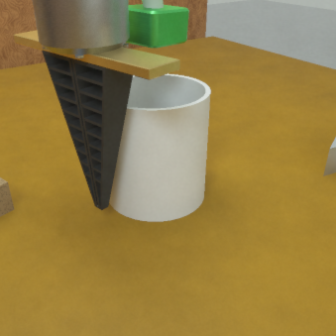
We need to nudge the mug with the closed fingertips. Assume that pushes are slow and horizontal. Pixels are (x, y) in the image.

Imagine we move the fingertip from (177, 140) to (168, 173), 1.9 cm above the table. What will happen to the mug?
It slides, and turns clockwise by about 35° (seen from above).

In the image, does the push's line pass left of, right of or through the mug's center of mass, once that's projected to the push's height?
Right of it

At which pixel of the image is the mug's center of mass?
(152, 149)

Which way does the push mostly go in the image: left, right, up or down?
down
